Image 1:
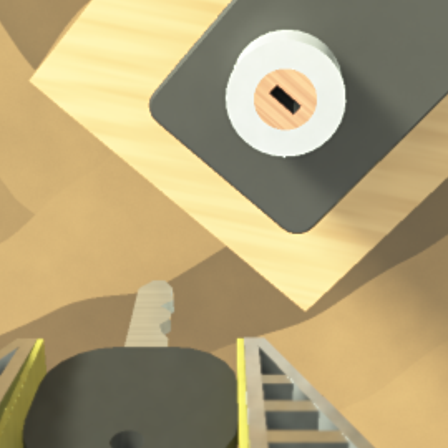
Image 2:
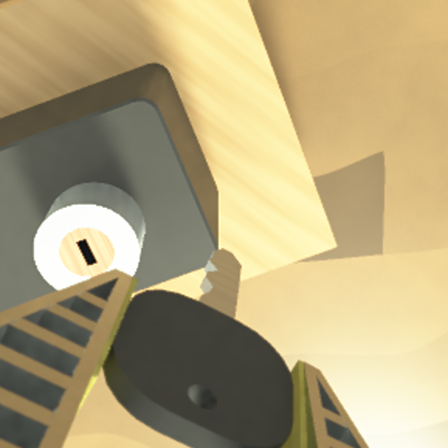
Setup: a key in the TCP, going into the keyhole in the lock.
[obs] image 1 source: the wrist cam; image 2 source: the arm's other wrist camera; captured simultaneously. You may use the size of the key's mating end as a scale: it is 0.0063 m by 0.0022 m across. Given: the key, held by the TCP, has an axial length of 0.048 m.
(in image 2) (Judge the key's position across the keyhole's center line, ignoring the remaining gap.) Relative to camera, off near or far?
Near
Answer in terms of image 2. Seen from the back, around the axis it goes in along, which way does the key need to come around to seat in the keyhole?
Clockwise
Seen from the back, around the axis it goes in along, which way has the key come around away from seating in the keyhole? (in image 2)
Counterclockwise
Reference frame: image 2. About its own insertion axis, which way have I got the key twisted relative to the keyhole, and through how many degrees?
Counterclockwise, through 41 degrees.
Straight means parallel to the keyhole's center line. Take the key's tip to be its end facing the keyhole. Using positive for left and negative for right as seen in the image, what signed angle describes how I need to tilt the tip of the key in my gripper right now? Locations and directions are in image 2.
6°
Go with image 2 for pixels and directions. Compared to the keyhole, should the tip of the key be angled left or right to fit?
Left.
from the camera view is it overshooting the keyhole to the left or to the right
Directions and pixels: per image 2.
to the right
